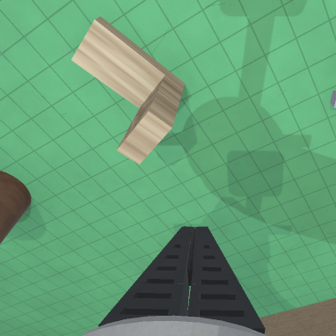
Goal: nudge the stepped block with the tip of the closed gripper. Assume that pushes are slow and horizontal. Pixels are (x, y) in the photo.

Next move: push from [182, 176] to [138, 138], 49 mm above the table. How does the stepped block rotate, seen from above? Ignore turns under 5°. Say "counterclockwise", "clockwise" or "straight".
clockwise
